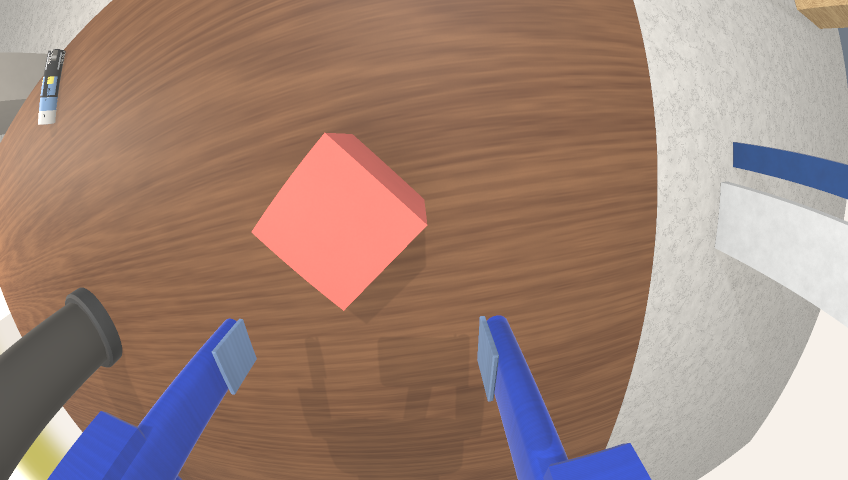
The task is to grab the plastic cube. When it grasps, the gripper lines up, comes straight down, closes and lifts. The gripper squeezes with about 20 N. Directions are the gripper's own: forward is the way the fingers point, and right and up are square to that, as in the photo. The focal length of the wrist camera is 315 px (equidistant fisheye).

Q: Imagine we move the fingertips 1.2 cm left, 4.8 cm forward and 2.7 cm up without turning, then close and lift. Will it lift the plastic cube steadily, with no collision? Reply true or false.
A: true
